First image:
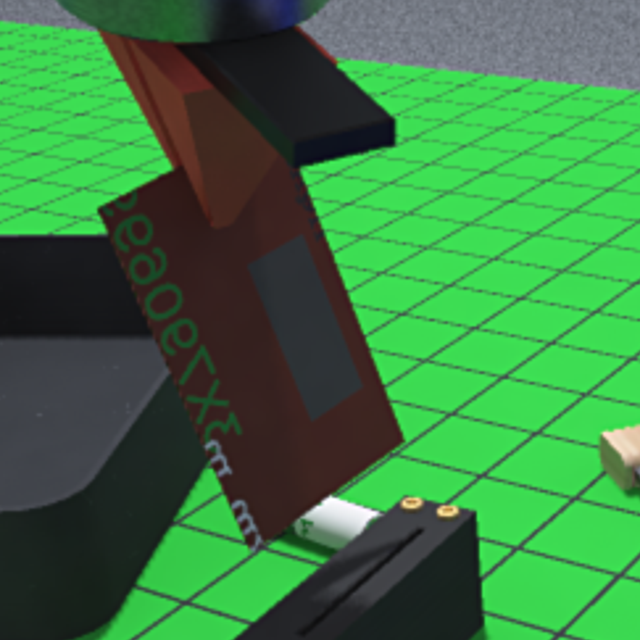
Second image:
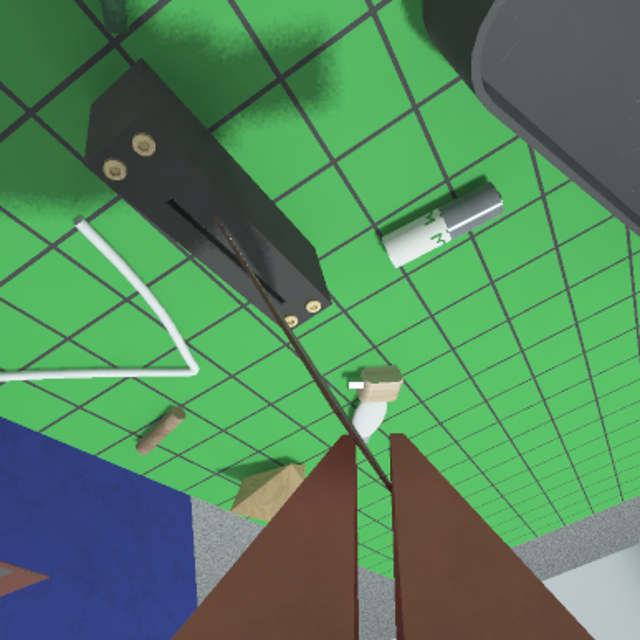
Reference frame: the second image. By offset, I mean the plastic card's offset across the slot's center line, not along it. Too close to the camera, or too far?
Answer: Too close.

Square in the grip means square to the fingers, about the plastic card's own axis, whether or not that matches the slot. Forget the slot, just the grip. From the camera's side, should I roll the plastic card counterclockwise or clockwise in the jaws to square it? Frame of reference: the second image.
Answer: clockwise

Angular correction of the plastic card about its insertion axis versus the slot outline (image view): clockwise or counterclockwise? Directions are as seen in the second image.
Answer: counterclockwise

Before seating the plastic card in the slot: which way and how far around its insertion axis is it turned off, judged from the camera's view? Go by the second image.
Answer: clockwise 12°

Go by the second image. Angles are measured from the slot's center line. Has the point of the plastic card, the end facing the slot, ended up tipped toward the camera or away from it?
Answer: Away from it

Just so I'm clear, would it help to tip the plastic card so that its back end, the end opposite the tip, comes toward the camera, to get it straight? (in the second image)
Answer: No

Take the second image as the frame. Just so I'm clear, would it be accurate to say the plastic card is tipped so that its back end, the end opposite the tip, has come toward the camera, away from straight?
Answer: Yes

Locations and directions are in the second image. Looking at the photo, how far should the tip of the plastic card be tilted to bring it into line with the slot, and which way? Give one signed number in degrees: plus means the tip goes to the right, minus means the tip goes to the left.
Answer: 11°

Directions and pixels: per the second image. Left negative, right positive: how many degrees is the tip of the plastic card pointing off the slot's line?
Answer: -11°

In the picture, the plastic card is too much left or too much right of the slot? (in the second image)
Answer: Too much right

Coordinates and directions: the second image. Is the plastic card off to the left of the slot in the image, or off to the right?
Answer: It's off to the right.
